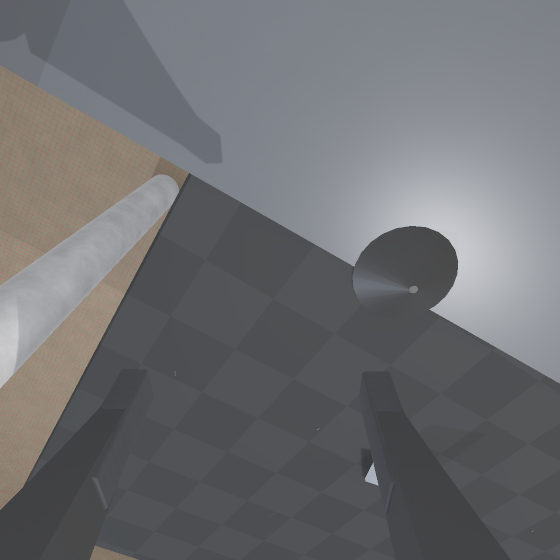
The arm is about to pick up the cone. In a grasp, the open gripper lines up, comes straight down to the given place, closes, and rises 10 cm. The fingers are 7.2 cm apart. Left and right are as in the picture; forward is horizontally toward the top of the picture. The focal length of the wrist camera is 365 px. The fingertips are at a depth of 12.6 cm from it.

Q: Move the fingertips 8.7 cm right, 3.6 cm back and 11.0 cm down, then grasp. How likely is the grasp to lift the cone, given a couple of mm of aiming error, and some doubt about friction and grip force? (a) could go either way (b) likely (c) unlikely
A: c

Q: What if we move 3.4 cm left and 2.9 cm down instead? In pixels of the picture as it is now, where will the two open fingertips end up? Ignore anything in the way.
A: (93, 332) and (266, 334)

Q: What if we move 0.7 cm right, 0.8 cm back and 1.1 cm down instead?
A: (183, 379) and (372, 381)

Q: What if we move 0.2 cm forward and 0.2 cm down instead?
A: (152, 375) and (359, 377)

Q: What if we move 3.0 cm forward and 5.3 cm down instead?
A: (180, 244) and (345, 245)
